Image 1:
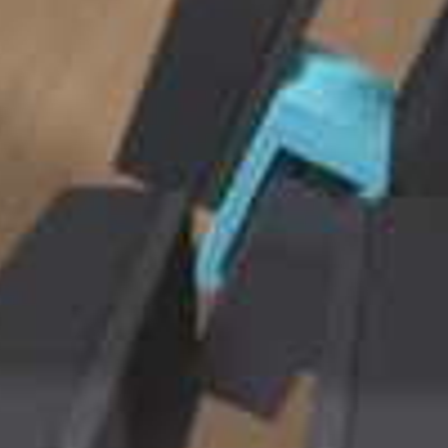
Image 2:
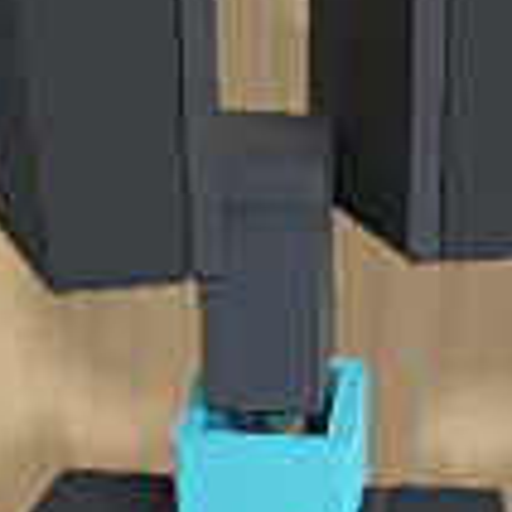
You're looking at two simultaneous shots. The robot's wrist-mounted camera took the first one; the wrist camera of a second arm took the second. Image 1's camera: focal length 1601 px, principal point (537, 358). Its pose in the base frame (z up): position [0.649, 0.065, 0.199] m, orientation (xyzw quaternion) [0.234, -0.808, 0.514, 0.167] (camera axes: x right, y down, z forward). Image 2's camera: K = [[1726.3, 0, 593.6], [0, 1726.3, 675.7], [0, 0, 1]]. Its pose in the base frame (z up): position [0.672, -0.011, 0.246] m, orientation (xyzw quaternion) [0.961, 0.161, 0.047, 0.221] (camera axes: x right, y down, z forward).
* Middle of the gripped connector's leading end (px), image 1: (284, 250)
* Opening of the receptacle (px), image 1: (289, 229)
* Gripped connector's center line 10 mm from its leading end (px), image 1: (271, 305)
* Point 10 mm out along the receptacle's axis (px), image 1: (277, 283)
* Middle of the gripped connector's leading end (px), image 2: (272, 381)
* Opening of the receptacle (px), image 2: (274, 397)
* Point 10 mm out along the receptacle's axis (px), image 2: (271, 227)
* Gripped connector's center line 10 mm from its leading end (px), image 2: (269, 212)
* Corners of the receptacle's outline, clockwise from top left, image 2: (226, 360), (342, 367), (327, 437), (199, 431)
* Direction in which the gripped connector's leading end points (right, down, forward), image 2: [-0.07, 0.87, 0.49]
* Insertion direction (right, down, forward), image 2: [-0.07, 0.87, 0.49]
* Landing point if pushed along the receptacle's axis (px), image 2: (272, 388)
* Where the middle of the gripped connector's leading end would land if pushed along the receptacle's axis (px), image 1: (284, 248)
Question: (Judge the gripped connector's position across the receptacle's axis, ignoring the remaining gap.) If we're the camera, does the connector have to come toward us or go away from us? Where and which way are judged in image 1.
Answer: toward us
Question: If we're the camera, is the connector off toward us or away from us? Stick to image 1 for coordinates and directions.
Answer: away from us
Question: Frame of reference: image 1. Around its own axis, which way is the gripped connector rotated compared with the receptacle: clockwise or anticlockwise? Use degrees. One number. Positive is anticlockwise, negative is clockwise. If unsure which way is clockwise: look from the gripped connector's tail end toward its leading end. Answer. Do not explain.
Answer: 0
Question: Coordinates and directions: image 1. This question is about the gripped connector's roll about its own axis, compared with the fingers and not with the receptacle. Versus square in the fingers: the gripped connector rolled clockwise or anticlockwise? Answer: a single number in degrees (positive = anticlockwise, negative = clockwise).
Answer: -25
